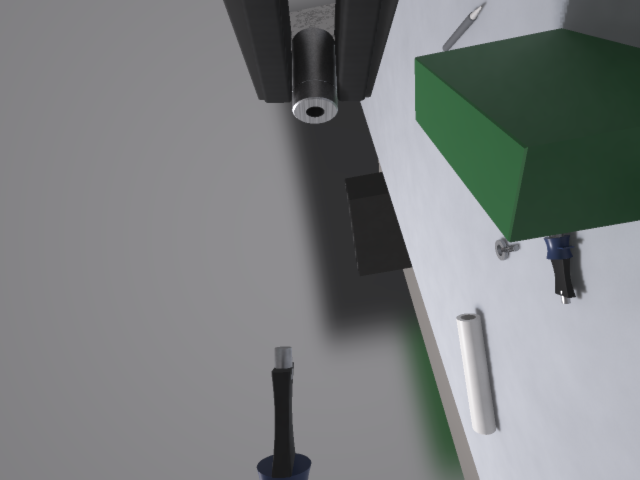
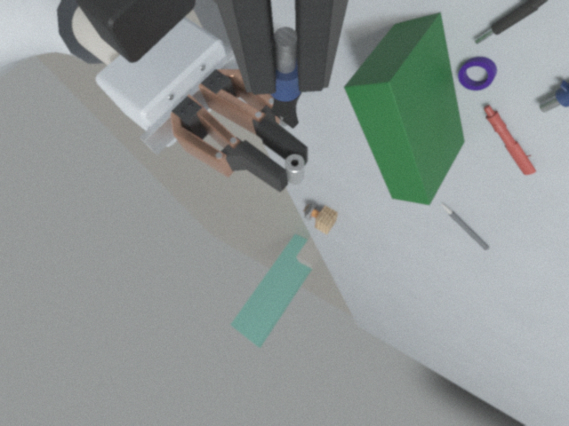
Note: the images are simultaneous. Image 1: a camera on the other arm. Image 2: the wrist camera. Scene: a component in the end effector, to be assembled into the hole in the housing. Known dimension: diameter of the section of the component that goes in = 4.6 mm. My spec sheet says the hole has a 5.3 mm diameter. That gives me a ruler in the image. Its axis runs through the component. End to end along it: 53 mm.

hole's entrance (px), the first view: (315, 112)
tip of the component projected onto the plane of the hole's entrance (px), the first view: (281, 118)

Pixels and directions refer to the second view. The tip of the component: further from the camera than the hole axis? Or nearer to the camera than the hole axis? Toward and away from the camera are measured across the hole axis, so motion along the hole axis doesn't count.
nearer

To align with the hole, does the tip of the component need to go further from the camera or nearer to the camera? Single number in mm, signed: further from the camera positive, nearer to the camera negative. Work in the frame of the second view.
10

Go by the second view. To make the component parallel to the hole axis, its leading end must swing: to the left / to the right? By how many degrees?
3° right
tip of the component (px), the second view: (284, 122)
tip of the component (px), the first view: (283, 347)
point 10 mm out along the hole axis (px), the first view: (316, 142)

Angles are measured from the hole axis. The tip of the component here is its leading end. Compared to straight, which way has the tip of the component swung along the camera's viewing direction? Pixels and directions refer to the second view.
Away from the camera

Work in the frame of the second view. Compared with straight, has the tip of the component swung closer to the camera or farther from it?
farther
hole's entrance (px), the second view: (294, 162)
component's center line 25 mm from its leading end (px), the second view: (285, 90)
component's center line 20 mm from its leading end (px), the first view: (284, 429)
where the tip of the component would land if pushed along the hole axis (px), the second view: (288, 176)
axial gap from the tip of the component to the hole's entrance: 67 mm

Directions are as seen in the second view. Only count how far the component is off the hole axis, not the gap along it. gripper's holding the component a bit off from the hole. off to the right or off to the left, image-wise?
to the left
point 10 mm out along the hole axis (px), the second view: (294, 156)

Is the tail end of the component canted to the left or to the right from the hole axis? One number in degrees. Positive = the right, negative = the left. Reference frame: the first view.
0

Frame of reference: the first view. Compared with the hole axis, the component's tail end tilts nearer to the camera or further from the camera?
further

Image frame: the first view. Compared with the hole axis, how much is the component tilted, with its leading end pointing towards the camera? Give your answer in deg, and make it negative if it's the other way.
4
